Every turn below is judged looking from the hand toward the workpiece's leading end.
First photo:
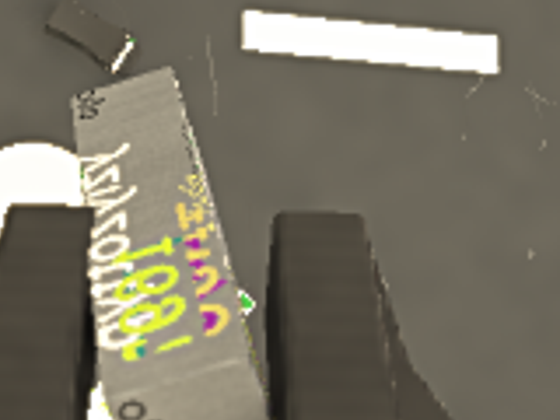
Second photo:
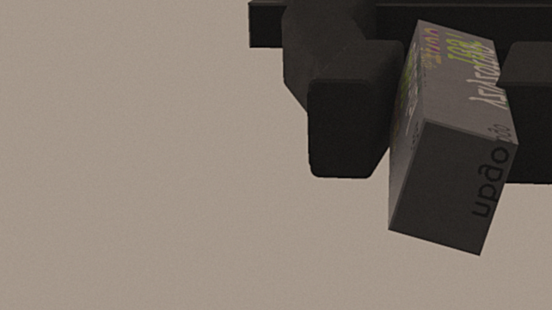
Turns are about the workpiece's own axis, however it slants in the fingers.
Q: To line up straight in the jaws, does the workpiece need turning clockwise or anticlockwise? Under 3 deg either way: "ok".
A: Clockwise
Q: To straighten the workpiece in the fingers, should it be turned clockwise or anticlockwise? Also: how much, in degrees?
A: 18 deg clockwise
